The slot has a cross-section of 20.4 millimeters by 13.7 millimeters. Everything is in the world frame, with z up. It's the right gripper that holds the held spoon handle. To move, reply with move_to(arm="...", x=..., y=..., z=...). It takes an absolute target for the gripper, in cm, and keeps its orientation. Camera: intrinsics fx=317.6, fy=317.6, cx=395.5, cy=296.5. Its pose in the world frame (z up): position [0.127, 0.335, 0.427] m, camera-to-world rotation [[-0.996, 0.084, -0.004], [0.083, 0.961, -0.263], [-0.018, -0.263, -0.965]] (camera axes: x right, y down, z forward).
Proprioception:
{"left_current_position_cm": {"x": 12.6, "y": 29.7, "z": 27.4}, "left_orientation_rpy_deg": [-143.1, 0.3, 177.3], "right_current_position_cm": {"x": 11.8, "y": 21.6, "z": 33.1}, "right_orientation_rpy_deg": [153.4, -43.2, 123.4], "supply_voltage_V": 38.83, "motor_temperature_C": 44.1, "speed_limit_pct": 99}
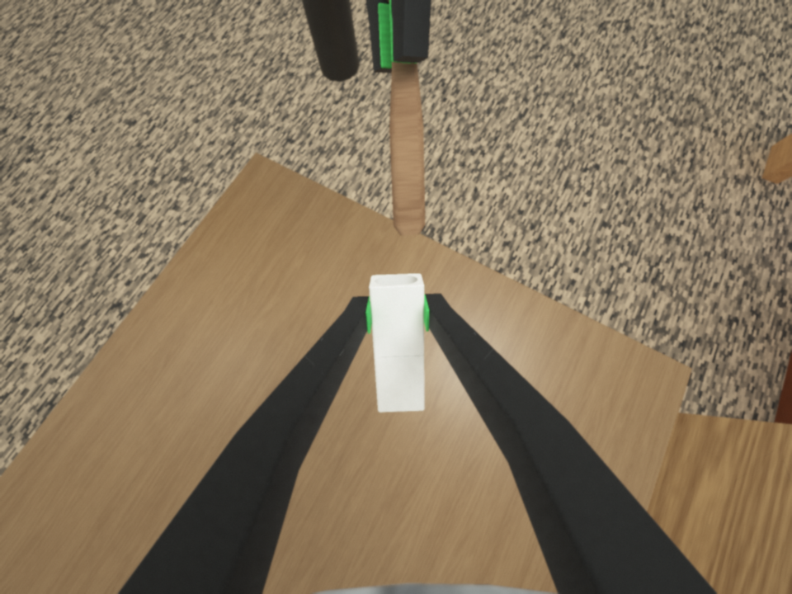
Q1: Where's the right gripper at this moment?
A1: {"x": 11.8, "y": 21.6, "z": 33.1}
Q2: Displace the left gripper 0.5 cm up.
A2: move_to(arm="left", x=12.6, y=29.7, z=27.9)
